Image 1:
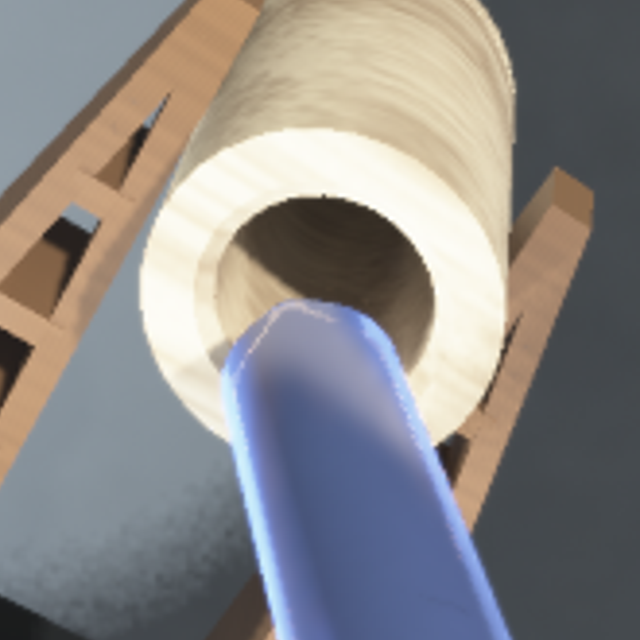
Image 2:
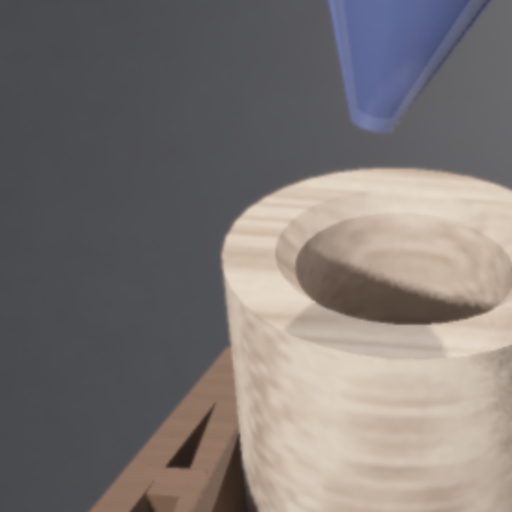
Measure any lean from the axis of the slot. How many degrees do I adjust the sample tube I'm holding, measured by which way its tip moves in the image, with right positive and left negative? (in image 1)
12.9°
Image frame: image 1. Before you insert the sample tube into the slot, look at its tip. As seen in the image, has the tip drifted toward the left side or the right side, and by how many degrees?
The left side, 12.9 degrees
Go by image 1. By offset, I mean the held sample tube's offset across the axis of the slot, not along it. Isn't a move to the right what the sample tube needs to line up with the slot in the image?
Yes
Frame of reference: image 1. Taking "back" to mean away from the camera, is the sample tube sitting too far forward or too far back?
too far forward
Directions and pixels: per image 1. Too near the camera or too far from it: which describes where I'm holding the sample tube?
Too near the camera.
